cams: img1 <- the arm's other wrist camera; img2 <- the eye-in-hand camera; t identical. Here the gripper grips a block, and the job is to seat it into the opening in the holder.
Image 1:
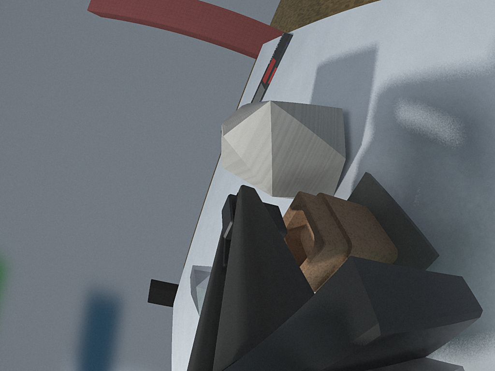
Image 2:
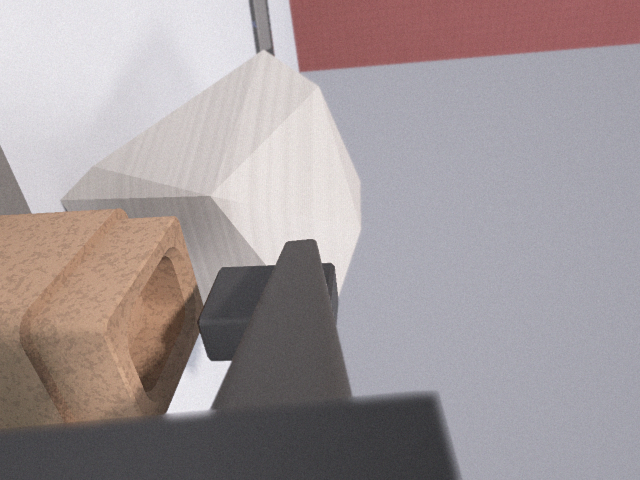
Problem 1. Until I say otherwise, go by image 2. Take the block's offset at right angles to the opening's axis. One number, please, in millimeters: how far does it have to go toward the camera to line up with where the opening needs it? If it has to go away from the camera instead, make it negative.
+2.9 mm
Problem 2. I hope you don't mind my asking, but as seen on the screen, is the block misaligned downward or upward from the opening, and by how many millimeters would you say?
Upward, 1.1 mm
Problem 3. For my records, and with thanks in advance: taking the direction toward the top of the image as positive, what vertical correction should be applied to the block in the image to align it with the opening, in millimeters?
-1.1 mm
